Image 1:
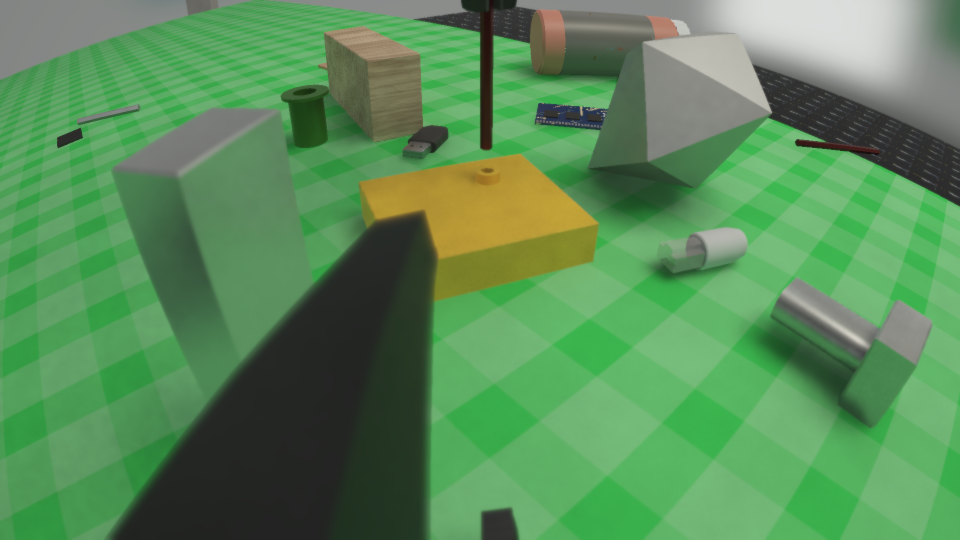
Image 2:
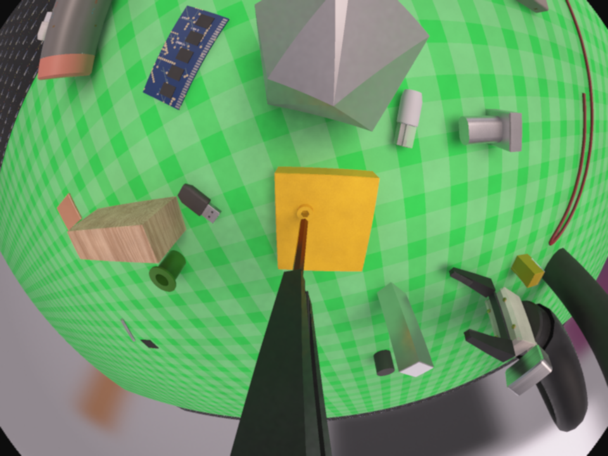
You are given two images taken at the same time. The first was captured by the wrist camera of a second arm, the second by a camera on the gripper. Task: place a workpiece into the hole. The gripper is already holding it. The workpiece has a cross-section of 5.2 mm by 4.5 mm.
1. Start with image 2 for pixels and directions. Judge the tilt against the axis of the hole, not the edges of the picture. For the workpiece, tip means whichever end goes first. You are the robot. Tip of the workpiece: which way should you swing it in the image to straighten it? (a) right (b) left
b
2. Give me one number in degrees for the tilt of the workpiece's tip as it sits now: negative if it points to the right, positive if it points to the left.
-2°
